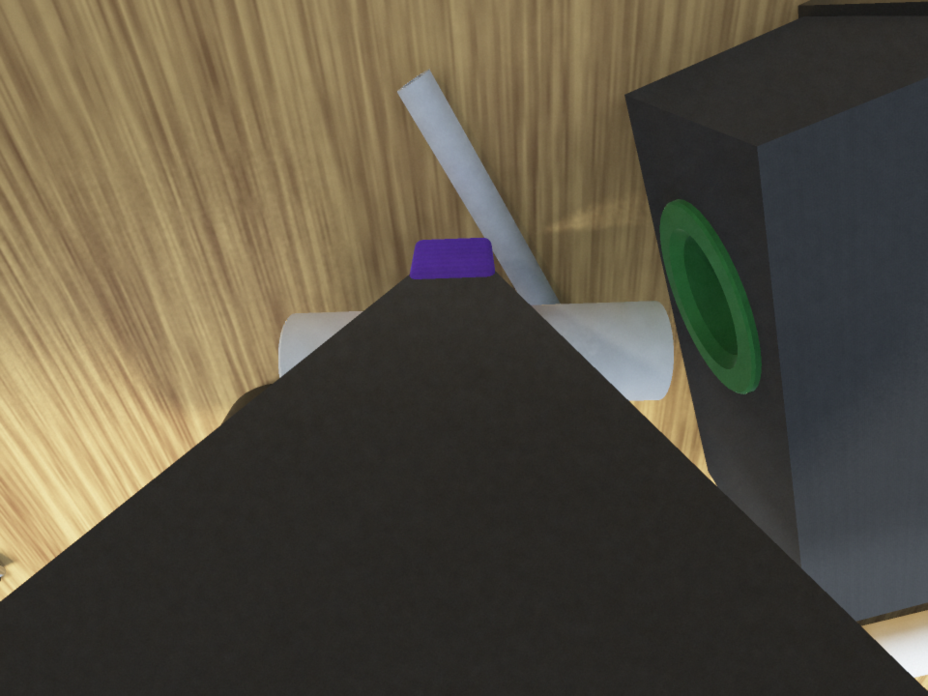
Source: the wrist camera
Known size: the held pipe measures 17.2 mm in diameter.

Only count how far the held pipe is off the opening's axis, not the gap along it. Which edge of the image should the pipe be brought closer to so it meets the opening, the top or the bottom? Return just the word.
top
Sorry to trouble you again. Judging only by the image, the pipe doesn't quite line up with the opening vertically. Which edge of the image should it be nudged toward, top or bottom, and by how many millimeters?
Top, 5.5 mm
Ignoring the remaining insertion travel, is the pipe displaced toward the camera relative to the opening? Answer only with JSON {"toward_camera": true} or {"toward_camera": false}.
{"toward_camera": false}
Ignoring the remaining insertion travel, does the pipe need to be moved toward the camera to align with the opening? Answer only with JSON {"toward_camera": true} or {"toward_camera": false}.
{"toward_camera": true}
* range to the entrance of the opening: 10.0 cm
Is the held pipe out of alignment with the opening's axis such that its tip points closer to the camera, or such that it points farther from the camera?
farther
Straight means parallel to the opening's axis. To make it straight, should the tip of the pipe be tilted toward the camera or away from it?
The tip should be tilted 9° toward the camera.
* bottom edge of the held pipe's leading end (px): [658, 399]
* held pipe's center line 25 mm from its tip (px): [511, 355]
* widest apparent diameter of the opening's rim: 127 px
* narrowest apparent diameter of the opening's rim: 36 px
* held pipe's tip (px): [655, 350]
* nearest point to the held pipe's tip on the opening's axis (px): [646, 319]
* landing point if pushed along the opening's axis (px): [708, 331]
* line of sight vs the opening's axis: 75 degrees
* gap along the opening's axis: 9.3 mm
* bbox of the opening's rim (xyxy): [673, 239, 731, 358]
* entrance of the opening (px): [700, 299]
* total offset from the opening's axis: 6.1 mm
